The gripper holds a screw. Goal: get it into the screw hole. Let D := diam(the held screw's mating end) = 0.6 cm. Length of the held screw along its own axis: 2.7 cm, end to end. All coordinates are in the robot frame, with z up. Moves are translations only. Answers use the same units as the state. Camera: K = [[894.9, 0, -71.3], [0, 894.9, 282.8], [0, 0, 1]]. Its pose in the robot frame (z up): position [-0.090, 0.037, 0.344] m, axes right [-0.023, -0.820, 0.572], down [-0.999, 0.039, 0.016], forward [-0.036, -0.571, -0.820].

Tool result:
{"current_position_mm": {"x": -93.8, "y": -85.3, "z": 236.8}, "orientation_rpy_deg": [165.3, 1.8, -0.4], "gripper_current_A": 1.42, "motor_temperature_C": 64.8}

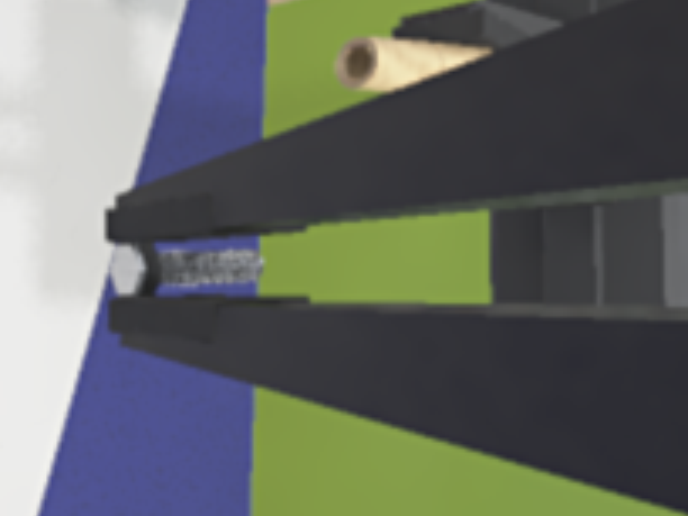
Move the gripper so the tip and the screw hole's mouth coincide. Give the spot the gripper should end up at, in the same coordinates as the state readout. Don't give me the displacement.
{"x": -55.5, "y": -110.9, "z": 242.1}
